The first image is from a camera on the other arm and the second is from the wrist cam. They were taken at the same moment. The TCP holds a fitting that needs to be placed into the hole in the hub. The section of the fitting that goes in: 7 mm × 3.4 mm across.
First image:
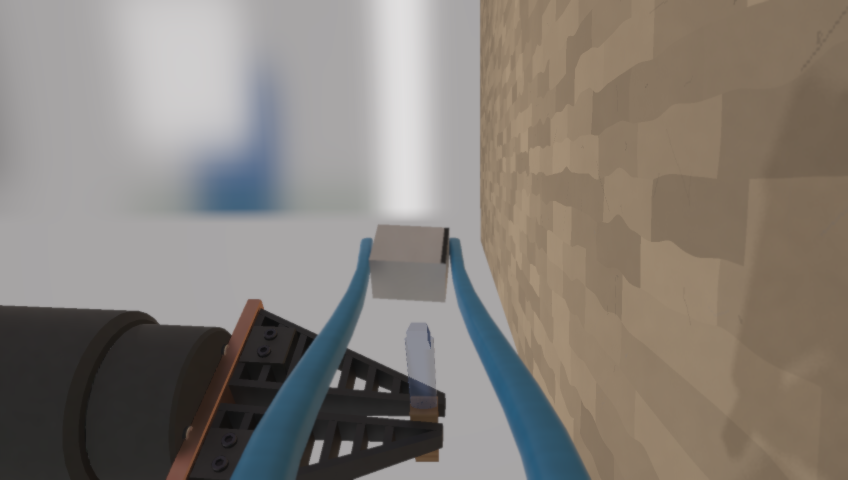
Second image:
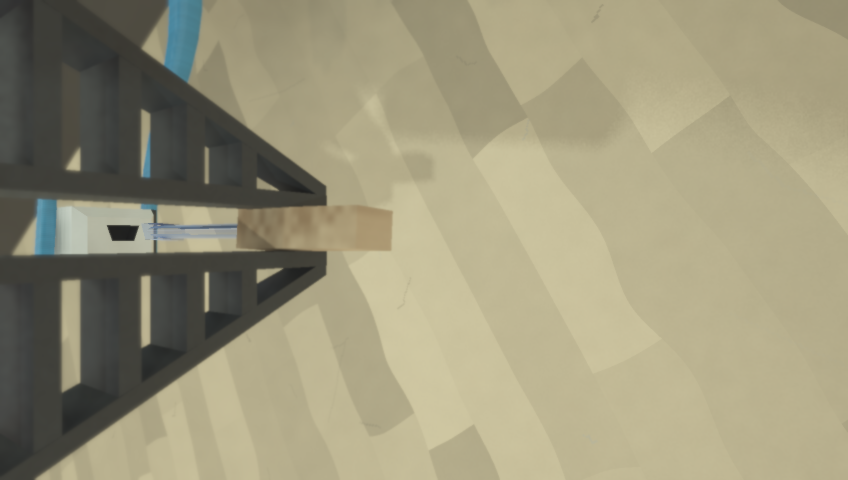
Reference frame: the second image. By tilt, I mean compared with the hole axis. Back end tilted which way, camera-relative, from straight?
Away from the camera.

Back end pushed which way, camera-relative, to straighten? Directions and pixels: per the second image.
Toward the camera.

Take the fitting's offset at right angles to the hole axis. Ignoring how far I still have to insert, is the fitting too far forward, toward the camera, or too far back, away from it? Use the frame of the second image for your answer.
It's too far back.

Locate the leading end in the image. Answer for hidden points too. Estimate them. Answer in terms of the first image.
[418, 326]

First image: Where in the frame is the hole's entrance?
[413, 290]

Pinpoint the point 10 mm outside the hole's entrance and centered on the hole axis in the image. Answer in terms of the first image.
[414, 316]

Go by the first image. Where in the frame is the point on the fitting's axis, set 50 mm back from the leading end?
[425, 426]

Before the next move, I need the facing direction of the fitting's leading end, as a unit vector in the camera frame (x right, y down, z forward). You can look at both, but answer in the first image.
[-0.04, -0.78, -0.63]

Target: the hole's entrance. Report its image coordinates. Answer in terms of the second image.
[123, 233]

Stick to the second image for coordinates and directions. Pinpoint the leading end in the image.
[155, 232]

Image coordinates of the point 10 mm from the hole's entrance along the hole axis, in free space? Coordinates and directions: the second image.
[142, 232]

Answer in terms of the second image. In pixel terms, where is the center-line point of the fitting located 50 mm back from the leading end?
[302, 229]

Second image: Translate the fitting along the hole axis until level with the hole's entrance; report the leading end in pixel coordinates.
[127, 232]

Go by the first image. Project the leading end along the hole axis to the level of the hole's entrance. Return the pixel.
[417, 291]

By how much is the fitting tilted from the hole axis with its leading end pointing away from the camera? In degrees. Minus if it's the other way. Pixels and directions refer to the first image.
0
